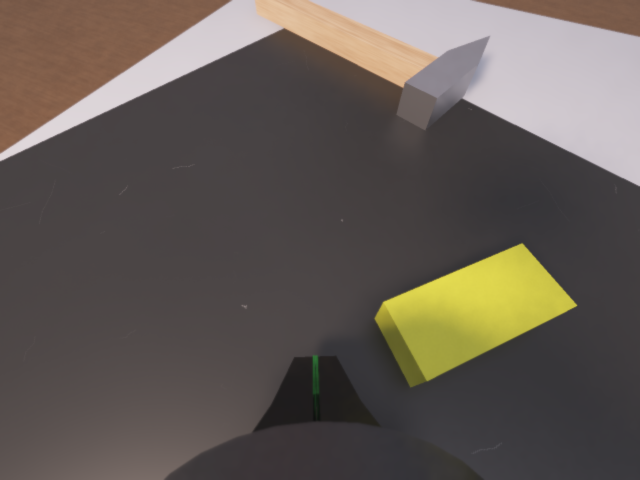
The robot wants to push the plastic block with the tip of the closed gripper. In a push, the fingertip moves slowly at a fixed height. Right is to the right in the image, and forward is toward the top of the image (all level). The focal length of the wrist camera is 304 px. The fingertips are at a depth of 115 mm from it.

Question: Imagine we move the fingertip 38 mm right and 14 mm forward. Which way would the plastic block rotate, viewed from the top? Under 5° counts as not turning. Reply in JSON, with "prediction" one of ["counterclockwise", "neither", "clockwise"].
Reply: {"prediction": "neither"}

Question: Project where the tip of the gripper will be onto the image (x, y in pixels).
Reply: (409, 336)

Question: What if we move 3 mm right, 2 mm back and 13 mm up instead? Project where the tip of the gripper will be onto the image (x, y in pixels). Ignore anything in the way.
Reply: (324, 375)
